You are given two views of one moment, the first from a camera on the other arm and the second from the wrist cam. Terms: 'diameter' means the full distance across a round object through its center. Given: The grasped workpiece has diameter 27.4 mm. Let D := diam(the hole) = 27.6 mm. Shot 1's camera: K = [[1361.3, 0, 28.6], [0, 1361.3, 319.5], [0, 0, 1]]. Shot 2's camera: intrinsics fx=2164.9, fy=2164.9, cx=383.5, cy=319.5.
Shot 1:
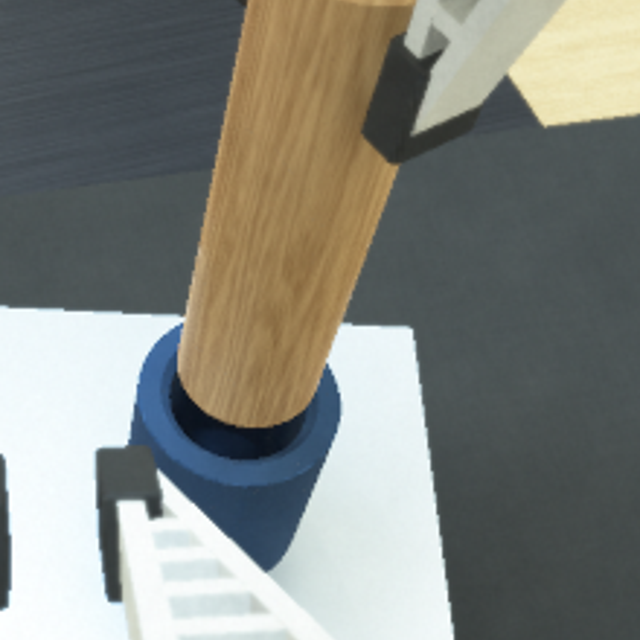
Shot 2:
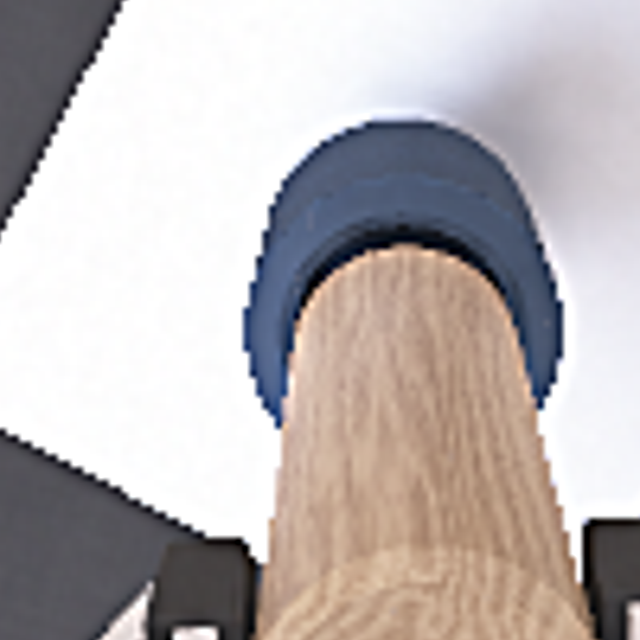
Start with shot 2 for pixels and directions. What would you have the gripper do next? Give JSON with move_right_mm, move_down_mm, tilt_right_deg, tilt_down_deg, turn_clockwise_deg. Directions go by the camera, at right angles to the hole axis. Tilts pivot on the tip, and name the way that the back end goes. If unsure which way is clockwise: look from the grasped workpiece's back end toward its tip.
{"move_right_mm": -0.1, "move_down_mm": 0.0, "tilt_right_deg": 0, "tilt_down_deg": 0, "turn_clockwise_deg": 0}
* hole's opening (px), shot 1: (239, 394)
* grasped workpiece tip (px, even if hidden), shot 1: (246, 371)
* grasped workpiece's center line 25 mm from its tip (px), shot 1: (267, 297)
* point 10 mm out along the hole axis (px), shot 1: (246, 367)
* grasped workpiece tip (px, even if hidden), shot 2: (405, 353)
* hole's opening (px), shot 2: (403, 335)
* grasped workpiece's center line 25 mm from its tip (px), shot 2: (409, 410)
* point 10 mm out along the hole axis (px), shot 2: (404, 355)
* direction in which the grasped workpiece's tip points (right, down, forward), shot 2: [-0.01, -0.24, 0.97]
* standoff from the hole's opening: 8.7 mm
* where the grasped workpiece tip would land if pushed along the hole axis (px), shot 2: (404, 335)
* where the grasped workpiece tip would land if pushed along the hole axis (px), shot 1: (239, 395)
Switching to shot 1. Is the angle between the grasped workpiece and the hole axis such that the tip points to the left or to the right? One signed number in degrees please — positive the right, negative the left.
0.0
